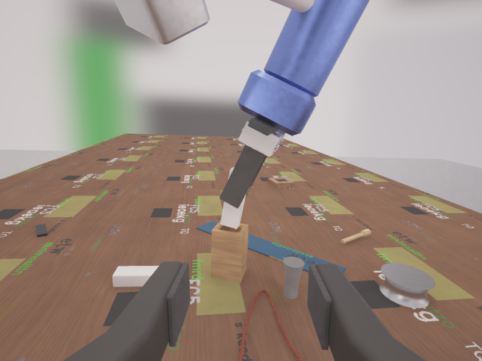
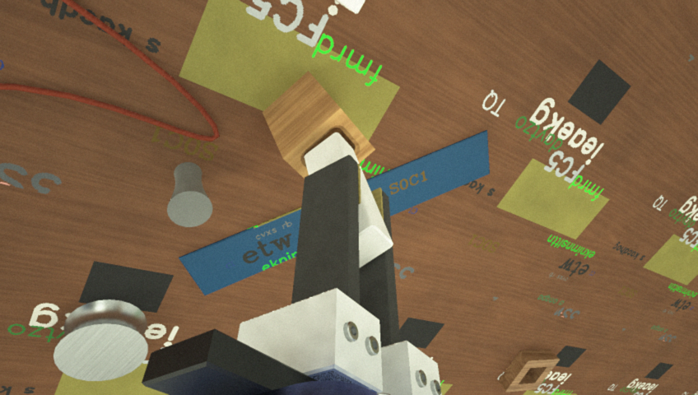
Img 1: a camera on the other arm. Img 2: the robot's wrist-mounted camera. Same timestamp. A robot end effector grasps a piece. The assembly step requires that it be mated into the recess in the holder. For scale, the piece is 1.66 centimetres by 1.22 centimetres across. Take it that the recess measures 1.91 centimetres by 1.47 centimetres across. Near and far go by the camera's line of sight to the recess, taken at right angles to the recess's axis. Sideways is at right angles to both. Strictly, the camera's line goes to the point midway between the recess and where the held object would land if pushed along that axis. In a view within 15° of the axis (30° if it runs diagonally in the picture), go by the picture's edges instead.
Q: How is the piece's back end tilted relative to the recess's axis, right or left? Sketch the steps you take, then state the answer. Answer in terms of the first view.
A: Tip at (229, 224)
10 mm back along its center line: (231, 214)
If it were straight, that would be at (230, 214)
The difference has a component of 1.5 px right
At about 1.08 px/mm, that's 1.5 / 1.08 = 1.4 mm
Its back end leans asin(1.4 / 10) = 8° that way, so its tip points left
Answer: Right
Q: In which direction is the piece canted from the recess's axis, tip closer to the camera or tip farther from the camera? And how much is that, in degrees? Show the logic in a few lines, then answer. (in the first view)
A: If it were straight, the piece would be seen about 67° from end-on
It's seen about 66° from end-on
Its back end leans 67 - 66 = 1° closer to the camera, so its tip points farther from the camera
Answer: Farther, 1 degree
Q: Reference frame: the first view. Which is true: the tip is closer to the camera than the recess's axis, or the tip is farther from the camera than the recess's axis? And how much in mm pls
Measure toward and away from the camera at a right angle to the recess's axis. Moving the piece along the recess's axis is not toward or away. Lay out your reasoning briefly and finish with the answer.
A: The first view: tip at (229, 224), recess at (230, 227)
The second view: tip at (328, 153), recess at (330, 153)
Let g be the gap along the axis, d the offset away from the first view's camera, and s the offset to the right in the first view
s ≈ -0.9 mm
In the first view it looks 2.5 mm out along the axis: 0.92 g + 0.4 d = 2.5
In the second view it looks -0.7 mm out along the axis: 0.52 g + 0.78 d + 0.35 s = -0.7
Solving: g = 4.1 mm, d = -3.2 mm
Answer: Closer, 3.2 mm
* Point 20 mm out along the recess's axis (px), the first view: (231, 207)
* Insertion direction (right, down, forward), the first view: [-0.04, 0.97, 0.25]
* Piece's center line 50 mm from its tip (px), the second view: (358, 242)
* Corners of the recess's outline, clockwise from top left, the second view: (301, 158), (338, 126), (359, 149), (323, 180)
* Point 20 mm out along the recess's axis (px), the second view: (346, 178)
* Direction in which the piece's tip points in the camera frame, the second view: [-0.22, -0.61, 0.76]
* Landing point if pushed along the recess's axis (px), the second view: (325, 148)
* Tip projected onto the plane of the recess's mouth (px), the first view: (229, 228)
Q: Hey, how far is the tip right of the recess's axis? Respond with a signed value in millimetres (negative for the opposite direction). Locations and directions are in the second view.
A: -0.5
